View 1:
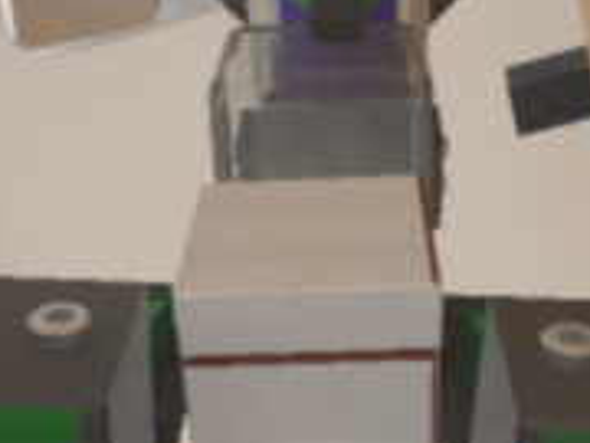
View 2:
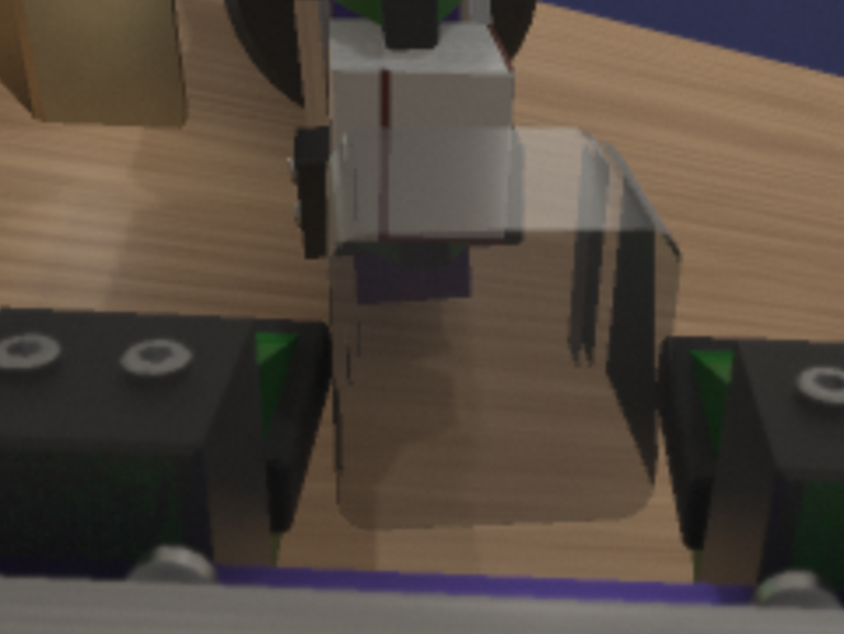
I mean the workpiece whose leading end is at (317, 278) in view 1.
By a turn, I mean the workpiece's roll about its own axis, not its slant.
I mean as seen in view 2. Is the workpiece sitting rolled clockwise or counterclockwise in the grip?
Clockwise
